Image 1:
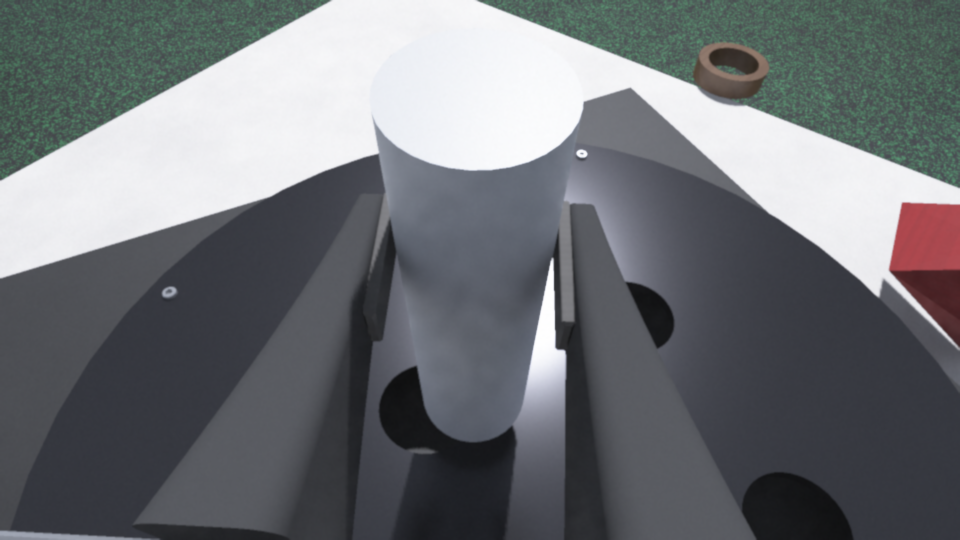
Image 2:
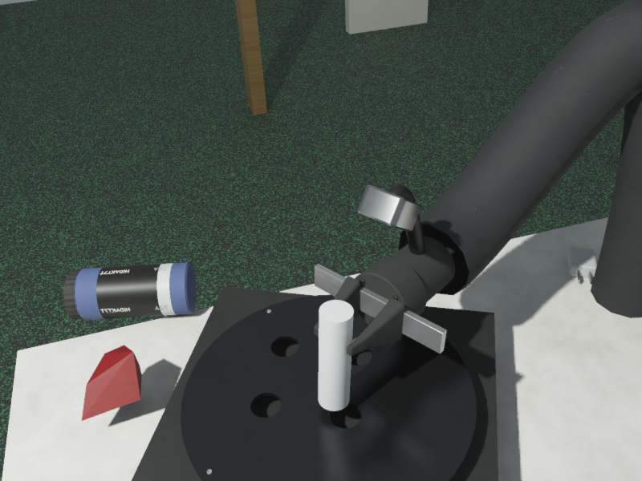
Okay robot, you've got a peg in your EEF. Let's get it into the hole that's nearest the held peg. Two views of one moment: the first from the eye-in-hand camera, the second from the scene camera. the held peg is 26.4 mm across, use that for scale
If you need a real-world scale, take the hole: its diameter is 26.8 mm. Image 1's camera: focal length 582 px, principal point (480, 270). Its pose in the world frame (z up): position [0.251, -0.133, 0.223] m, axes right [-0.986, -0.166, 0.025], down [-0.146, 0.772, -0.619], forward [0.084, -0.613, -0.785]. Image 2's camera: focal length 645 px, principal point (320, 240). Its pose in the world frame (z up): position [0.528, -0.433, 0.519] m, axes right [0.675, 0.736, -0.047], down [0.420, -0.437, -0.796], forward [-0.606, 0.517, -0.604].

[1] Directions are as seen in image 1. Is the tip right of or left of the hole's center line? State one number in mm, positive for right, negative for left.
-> +12.7

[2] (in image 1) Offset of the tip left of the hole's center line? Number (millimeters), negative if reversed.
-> -12.7

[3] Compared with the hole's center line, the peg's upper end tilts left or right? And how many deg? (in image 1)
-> 1° left

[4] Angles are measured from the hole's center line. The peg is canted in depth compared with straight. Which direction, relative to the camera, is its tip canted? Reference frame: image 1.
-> Away from the camera

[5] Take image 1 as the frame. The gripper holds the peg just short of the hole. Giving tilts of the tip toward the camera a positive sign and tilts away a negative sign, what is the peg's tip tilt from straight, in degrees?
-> -4°

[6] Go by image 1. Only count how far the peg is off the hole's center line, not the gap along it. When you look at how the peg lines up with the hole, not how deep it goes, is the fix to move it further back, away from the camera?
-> Yes

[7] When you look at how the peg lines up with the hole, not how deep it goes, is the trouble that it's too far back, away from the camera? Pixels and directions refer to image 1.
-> No
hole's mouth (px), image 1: (427, 406)
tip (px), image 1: (473, 391)
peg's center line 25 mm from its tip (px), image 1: (474, 349)
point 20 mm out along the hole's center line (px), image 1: (423, 372)
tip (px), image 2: (333, 398)
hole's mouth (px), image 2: (345, 415)
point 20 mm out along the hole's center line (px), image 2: (345, 400)
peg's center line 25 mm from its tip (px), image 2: (334, 377)
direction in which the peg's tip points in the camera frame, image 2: [-0.01, 0.83, 0.56]
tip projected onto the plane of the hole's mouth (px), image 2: (334, 407)
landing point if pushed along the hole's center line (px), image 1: (472, 410)

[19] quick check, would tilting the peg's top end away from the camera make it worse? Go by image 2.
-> yes

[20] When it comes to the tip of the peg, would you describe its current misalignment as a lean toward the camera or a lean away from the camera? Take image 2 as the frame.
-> Toward

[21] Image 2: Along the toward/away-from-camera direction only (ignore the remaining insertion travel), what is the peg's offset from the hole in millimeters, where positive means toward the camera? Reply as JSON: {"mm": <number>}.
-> {"mm": -8.8}
